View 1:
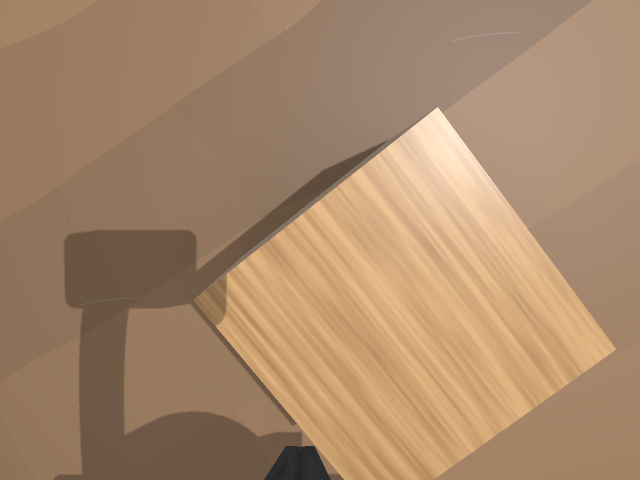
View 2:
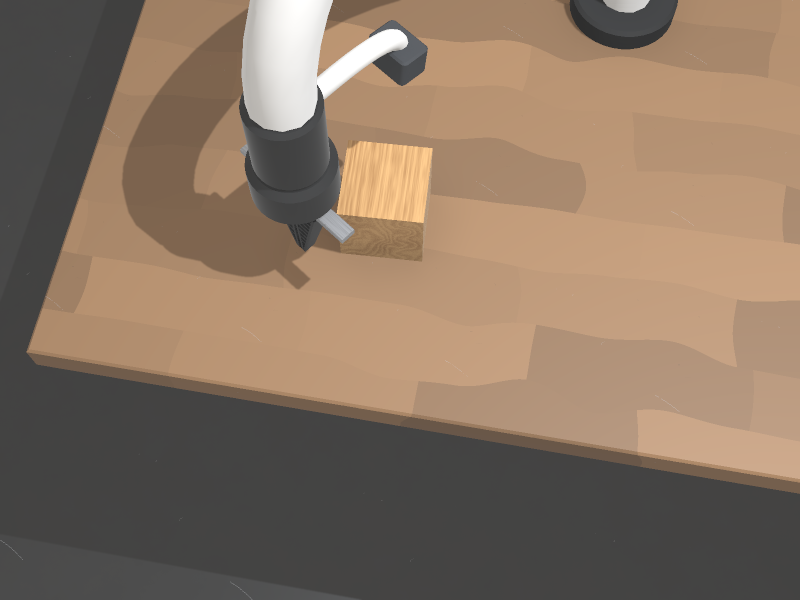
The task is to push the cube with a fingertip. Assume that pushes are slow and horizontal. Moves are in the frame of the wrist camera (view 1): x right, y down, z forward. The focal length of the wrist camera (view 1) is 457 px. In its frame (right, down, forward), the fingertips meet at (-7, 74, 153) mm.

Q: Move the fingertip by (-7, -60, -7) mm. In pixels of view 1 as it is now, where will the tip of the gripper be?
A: (278, 283)

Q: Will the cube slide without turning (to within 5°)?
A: No.
